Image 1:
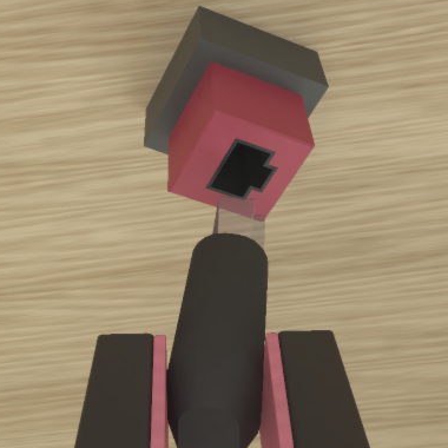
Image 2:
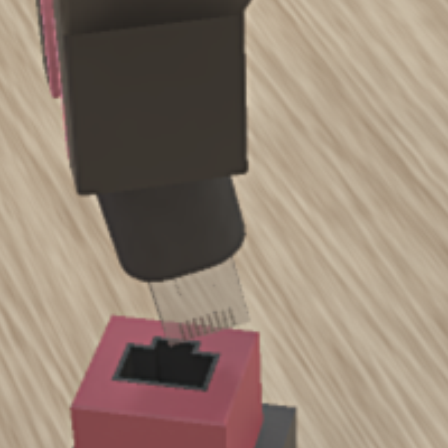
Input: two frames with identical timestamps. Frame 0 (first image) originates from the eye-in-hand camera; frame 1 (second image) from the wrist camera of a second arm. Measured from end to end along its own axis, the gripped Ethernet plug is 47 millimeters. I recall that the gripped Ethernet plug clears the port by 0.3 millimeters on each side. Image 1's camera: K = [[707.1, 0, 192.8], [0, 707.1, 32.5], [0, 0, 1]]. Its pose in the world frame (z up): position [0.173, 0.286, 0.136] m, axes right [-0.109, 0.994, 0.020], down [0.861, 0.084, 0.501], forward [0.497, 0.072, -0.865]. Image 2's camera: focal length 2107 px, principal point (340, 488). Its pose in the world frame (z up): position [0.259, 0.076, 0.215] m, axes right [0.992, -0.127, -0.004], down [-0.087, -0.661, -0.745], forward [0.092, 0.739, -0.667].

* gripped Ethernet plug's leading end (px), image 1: (235, 223)
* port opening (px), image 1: (240, 170)
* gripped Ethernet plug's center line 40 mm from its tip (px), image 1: (214, 393)
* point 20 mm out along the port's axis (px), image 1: (249, 249)
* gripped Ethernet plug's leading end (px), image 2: (205, 318)
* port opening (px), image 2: (166, 367)
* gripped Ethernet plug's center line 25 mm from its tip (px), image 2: (165, 189)
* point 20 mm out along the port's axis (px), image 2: (157, 249)
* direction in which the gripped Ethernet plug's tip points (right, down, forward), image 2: [0.16, 0.60, 0.79]
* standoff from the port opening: 8 mm
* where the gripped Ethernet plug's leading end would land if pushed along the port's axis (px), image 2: (208, 366)
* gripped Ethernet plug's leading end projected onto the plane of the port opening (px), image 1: (232, 192)
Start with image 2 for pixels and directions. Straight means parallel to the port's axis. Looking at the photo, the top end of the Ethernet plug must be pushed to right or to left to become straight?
right
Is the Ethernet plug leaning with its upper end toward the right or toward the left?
Its upper end is leaning toward the left.
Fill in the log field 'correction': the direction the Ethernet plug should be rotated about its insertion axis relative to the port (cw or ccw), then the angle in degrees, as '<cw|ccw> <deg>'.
cw 24
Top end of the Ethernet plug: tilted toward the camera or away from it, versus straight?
Toward
